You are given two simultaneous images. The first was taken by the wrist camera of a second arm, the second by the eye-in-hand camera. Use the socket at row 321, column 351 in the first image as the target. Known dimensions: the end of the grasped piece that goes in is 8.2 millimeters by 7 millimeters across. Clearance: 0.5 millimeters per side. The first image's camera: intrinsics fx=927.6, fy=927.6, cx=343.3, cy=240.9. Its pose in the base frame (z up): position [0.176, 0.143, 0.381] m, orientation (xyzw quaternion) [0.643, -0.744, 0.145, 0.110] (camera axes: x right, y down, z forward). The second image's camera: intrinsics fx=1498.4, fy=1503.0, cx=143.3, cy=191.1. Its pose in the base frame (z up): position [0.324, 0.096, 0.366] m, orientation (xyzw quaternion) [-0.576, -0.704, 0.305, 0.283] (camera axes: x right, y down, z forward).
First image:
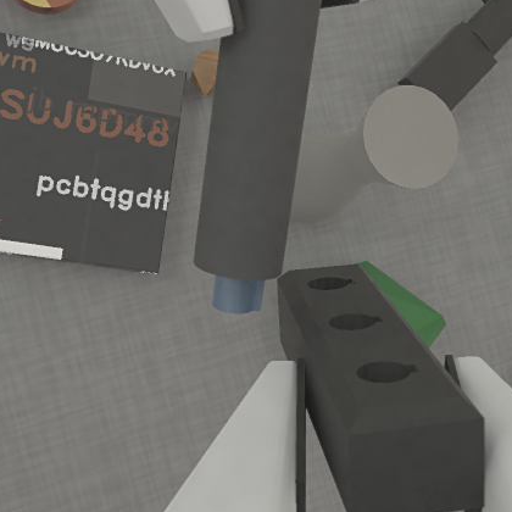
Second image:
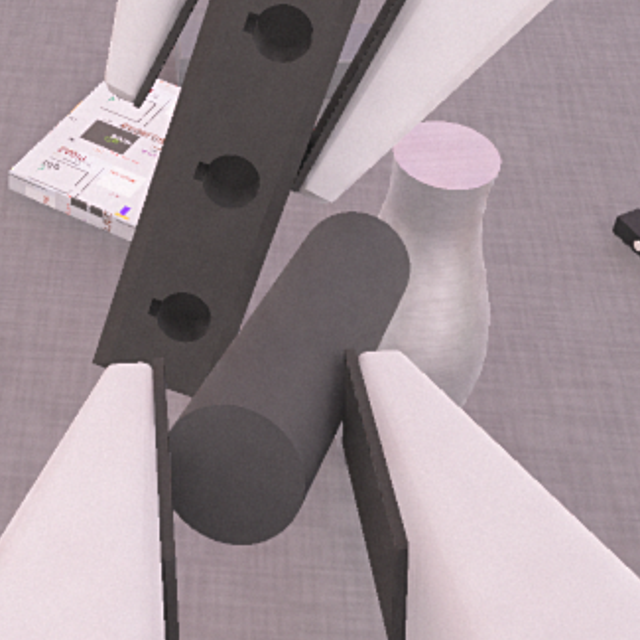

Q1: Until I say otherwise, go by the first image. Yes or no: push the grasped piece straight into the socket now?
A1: No. Tilt the grasped piece's tail end 11.1° to the left, pivoting on its tip. Roll it 3.2° anticlockwise, as seen from its tail end. Move the grasped piece 19.9 mm to the right and 1.5 mm away from the viewer. Then push it straight in.
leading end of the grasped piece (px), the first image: (232, 307)
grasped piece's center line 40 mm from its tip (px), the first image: (264, 65)
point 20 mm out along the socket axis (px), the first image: (347, 207)
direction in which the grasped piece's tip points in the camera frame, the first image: [-0.15, 0.96, 0.22]
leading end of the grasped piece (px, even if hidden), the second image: (365, 248)
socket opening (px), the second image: (231, 181)
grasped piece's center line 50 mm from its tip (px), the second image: (269, 409)
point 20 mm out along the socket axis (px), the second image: (215, 241)
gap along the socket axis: 4.4 mm
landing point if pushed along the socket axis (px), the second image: (365, 235)
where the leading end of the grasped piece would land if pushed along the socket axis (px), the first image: (234, 331)

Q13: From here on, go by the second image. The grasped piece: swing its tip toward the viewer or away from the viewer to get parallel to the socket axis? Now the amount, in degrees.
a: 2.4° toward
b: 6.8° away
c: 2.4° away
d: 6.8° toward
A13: a

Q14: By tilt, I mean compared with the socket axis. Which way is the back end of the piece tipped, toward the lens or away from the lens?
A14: Toward the lens
